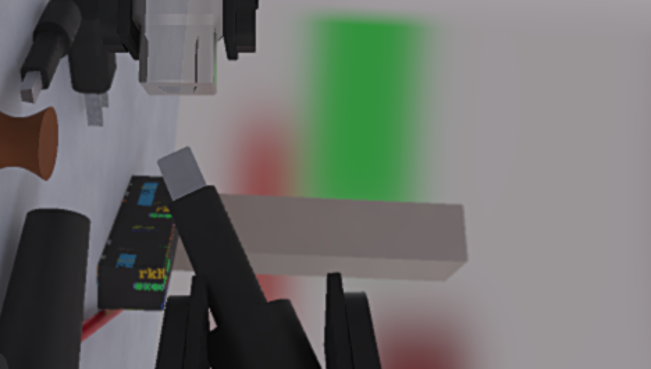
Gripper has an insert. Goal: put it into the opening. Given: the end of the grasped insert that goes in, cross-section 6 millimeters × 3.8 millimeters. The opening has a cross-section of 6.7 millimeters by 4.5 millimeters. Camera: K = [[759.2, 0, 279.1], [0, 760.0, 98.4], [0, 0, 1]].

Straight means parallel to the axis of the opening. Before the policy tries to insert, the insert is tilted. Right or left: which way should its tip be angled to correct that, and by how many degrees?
Right, 22 degrees

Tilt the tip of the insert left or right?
Right

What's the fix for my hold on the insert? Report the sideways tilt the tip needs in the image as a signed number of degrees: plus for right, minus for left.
22°

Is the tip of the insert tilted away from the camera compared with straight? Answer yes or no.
yes

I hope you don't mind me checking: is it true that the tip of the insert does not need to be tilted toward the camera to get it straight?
No

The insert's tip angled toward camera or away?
away

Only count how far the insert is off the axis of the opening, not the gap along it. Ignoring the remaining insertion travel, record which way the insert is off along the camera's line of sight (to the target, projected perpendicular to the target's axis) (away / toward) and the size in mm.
Toward, 2.3 mm
